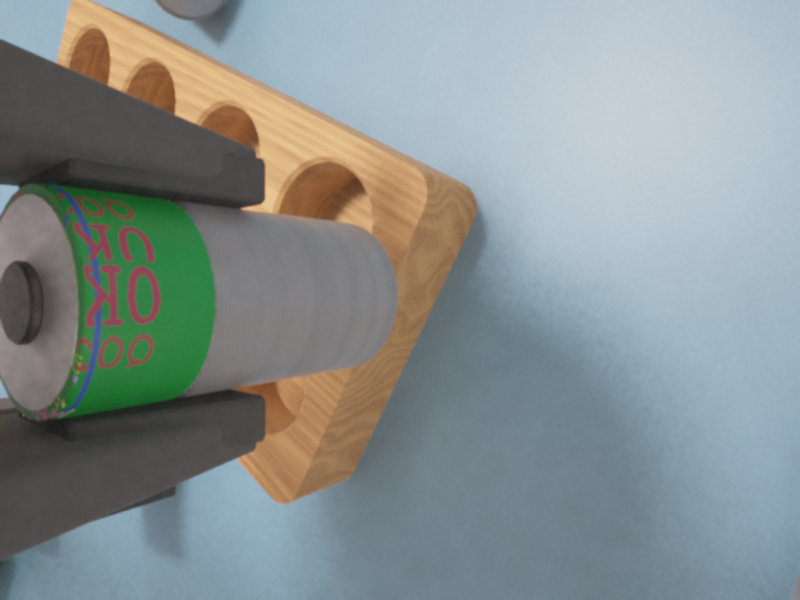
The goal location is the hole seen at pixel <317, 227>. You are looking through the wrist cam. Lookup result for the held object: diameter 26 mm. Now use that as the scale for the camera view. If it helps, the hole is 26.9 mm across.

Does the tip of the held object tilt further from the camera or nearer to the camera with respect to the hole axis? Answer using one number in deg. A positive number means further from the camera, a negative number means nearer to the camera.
-2
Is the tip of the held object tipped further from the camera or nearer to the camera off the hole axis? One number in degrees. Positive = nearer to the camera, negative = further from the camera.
2
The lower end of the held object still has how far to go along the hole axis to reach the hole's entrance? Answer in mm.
9 mm
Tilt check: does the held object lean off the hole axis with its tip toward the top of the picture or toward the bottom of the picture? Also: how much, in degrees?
1° up
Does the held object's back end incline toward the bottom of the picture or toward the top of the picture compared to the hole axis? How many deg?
1° down
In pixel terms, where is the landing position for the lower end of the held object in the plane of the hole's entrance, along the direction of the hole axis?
(370, 295)
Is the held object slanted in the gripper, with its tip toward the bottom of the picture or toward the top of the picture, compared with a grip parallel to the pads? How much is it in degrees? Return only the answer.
1° up
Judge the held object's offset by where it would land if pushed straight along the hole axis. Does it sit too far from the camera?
No.
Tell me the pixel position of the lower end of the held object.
(341, 295)
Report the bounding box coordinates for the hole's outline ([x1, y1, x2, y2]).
[273, 161, 368, 292]
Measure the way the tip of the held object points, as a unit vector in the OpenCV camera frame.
[0.60, -0.02, 0.80]
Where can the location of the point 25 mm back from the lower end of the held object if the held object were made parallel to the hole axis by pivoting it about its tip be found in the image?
(226, 295)
